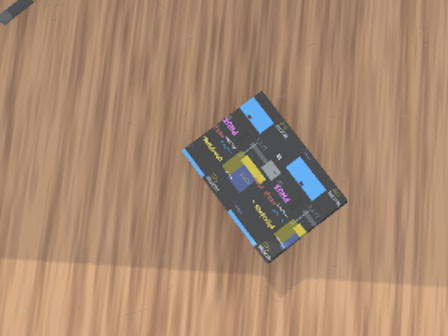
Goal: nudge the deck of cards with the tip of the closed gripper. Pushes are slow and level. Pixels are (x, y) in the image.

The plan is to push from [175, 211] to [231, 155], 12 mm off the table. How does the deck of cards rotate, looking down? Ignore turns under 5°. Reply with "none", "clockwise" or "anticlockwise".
clockwise
